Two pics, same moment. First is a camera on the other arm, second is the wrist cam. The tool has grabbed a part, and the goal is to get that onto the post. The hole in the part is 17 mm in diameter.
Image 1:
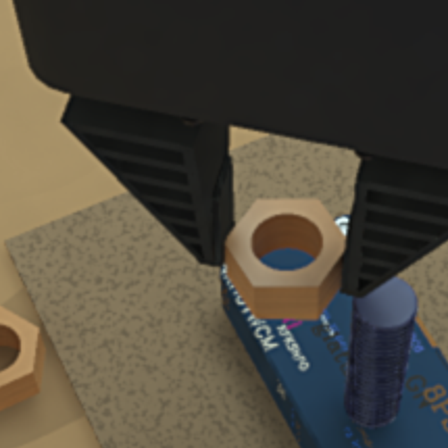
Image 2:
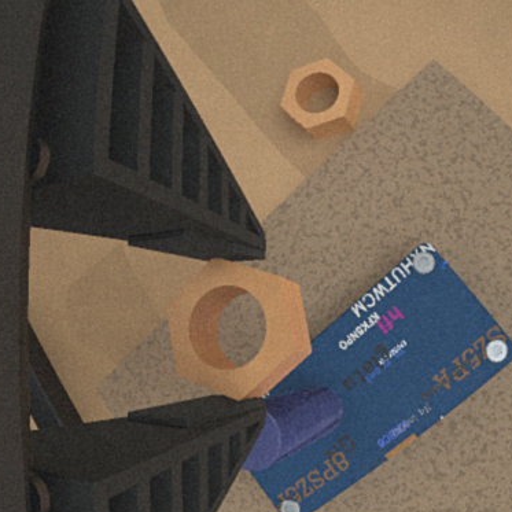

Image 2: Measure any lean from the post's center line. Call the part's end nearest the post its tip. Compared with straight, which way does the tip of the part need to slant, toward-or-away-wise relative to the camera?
Toward the camera
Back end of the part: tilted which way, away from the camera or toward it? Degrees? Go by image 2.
Toward the camera, 4°
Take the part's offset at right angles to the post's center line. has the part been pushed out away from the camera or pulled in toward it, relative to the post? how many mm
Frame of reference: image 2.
pulled in toward the camera, 5.8 mm
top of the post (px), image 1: (385, 300)
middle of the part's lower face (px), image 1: (287, 276)
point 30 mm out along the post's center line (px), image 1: (395, 230)
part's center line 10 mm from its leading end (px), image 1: (287, 251)
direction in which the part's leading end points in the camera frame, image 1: [0.04, 0.54, 0.84]
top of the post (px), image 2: (248, 438)
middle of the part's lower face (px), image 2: (251, 330)
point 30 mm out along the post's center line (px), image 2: (178, 465)
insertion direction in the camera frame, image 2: [0.46, 0.02, 0.89]
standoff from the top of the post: 1.1 mm
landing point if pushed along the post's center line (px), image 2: (253, 330)
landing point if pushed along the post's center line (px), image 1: (287, 278)
